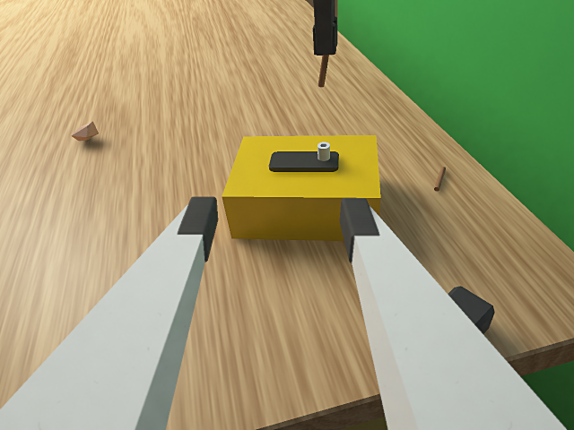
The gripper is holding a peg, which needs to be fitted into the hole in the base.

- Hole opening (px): (323, 145)
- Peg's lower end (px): (321, 85)
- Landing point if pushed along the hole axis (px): (322, 145)
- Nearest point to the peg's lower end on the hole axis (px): (321, 85)
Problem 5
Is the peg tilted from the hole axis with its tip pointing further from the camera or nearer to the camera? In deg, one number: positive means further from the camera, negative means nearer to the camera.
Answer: +5
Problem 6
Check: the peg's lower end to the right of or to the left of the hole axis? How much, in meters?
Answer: 0.0005 m left
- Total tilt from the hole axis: 11°
